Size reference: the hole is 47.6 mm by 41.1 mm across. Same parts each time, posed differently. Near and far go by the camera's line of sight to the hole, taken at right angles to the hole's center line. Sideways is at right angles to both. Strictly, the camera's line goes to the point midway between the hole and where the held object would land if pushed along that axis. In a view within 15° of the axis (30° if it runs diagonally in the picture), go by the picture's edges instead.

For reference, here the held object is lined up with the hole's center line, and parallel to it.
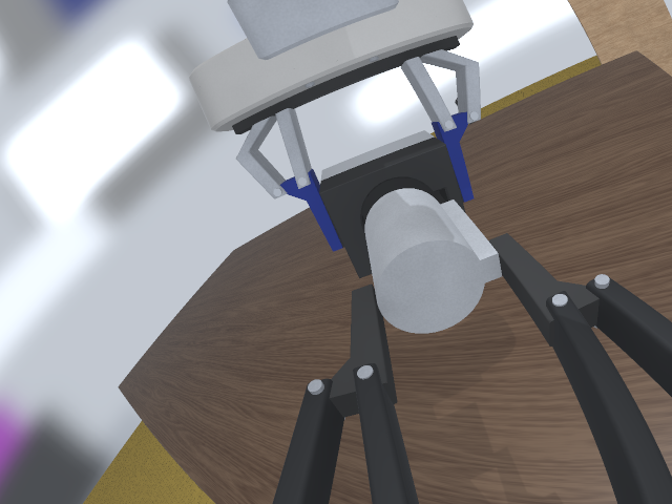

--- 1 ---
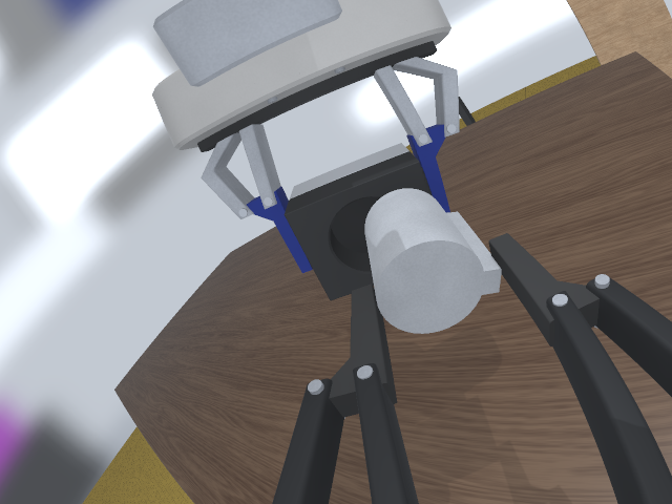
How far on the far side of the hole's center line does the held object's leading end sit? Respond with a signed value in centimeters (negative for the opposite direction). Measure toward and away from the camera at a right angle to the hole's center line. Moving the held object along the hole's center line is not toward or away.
-0.03

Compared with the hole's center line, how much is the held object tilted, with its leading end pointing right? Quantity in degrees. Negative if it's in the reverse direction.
0

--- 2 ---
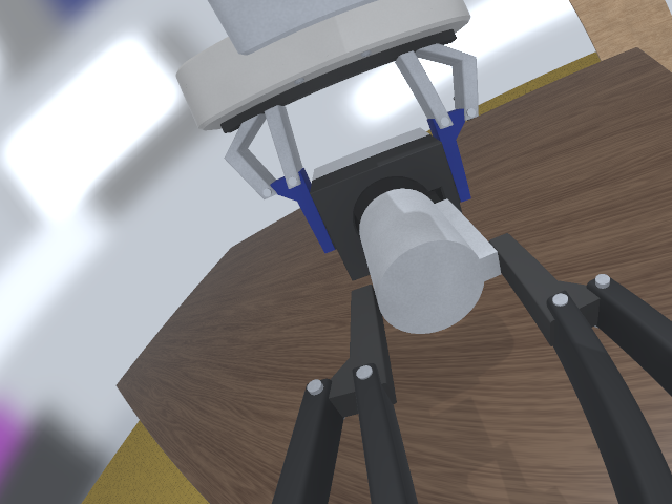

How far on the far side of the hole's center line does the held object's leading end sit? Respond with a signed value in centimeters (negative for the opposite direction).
+0.27

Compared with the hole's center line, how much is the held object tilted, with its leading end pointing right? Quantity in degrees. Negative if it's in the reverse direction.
-3

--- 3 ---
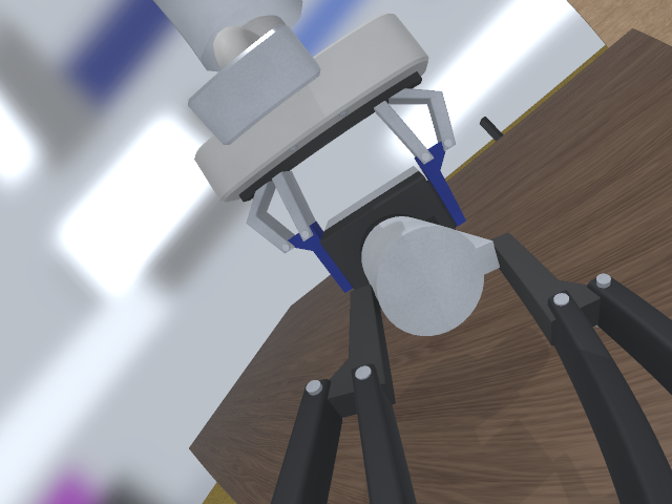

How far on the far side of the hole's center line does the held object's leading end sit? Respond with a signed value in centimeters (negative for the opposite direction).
-0.51

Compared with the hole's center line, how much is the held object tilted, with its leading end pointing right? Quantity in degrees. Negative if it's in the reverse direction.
-9

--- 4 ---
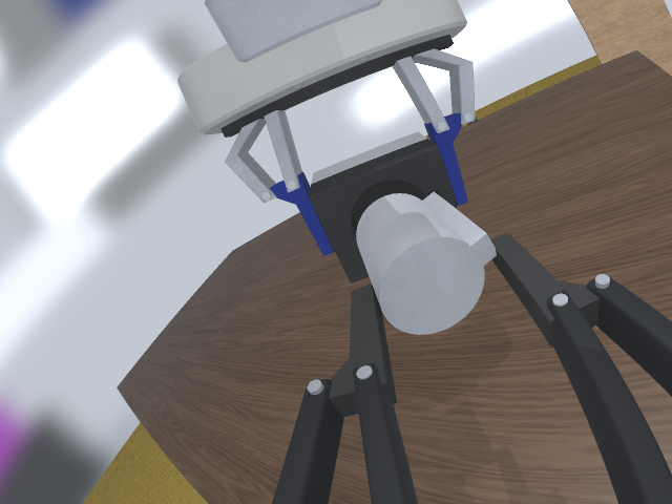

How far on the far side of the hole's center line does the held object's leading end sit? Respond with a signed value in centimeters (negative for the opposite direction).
+0.26

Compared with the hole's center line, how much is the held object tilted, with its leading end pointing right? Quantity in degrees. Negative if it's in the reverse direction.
-6

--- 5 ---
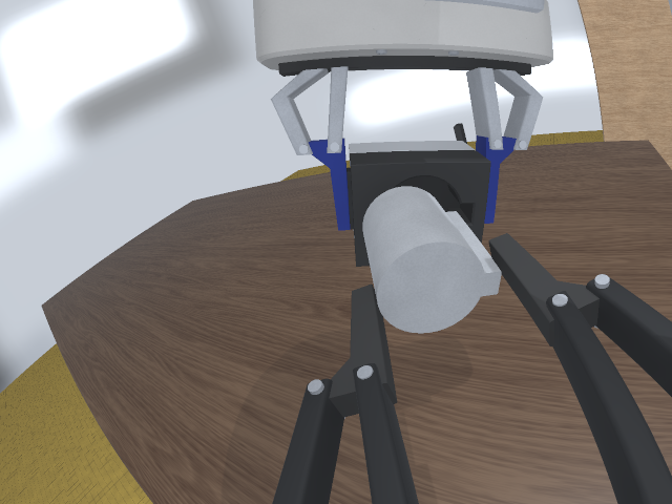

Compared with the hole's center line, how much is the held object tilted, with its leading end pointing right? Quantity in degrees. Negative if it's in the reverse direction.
-2

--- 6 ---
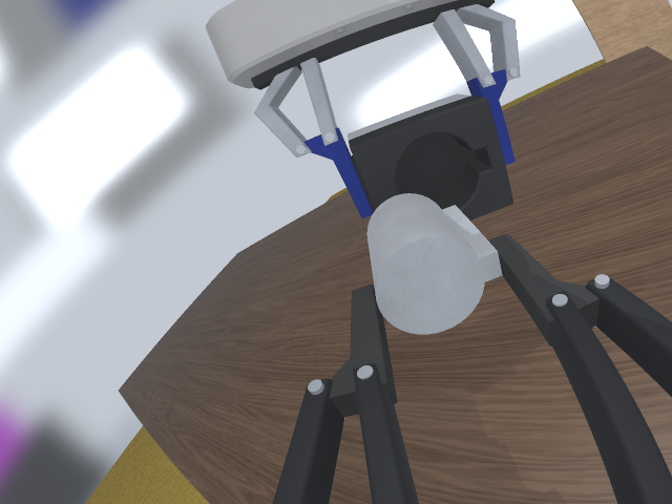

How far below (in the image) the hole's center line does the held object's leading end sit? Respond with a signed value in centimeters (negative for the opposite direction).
+2.91

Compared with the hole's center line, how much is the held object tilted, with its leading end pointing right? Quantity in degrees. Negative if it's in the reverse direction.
+1

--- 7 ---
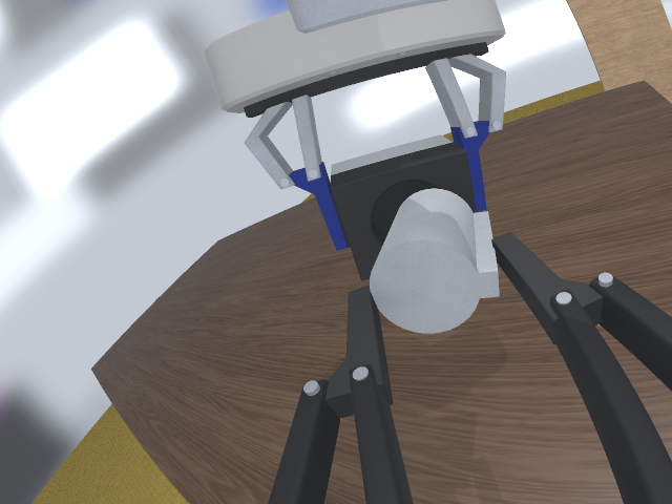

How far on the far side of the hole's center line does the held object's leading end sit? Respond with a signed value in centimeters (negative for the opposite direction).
+0.56

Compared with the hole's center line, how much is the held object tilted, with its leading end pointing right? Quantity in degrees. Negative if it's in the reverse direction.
+16
